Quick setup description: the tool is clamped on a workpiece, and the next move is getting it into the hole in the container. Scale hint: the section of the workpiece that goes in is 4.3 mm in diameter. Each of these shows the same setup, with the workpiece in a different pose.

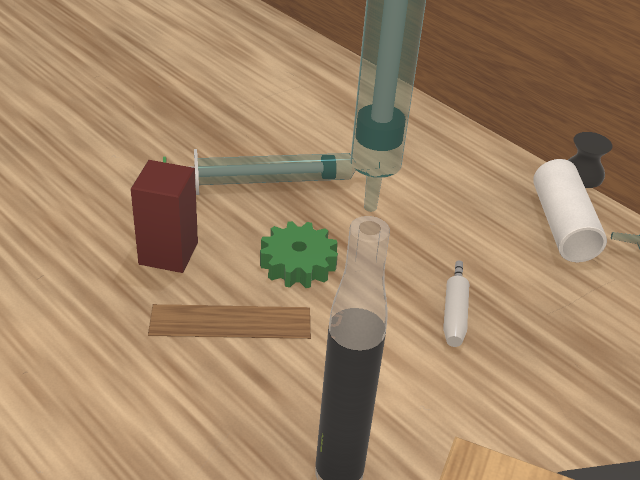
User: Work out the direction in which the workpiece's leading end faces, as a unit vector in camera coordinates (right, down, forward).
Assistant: [-0.06, 0.75, 0.66]

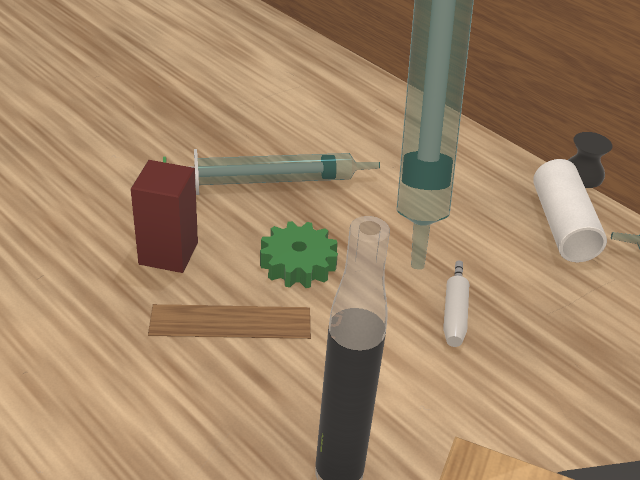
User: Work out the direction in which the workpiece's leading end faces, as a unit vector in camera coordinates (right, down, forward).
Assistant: [-0.05, 0.92, 0.39]

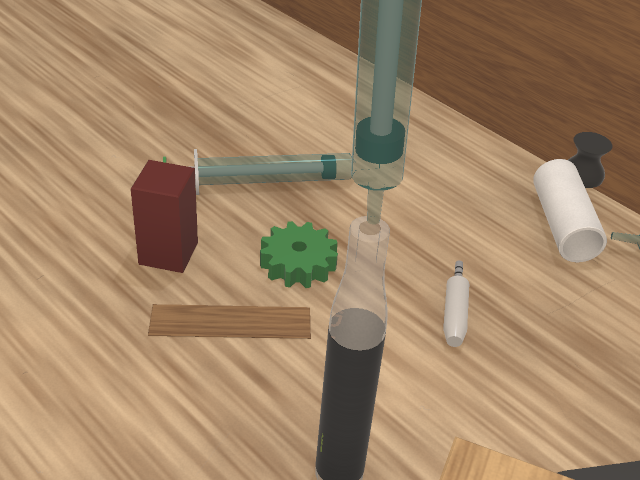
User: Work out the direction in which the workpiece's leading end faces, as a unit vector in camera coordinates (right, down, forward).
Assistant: [-0.02, 0.75, 0.66]

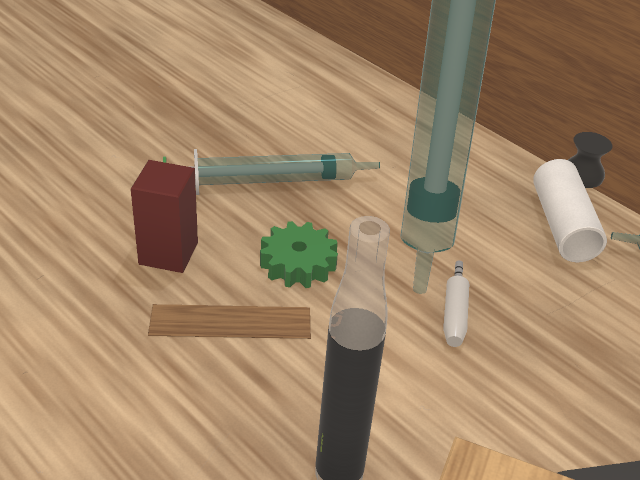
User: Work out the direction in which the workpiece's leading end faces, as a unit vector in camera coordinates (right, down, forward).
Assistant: [-0.07, 0.86, 0.50]

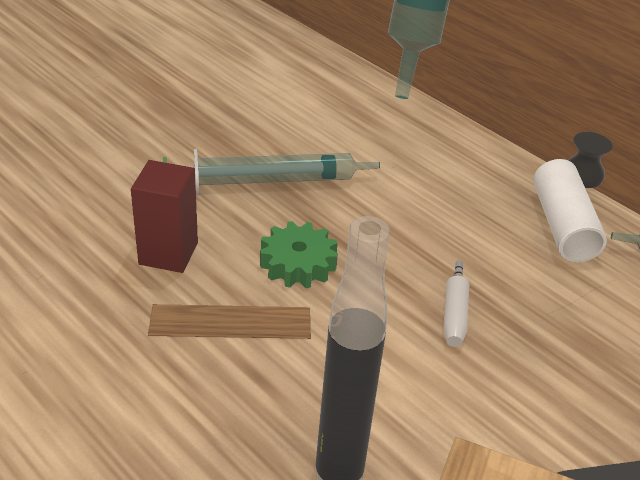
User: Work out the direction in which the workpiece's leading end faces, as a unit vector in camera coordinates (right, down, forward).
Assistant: [-0.17, 0.92, 0.36]

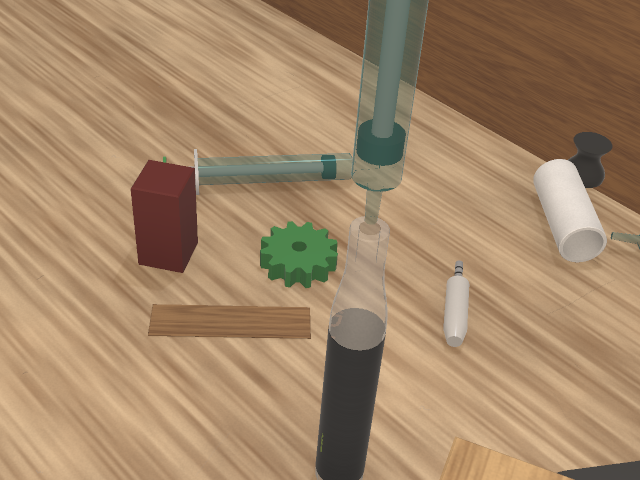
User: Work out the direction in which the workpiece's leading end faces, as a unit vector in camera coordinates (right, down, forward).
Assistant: [-0.06, 0.75, 0.66]
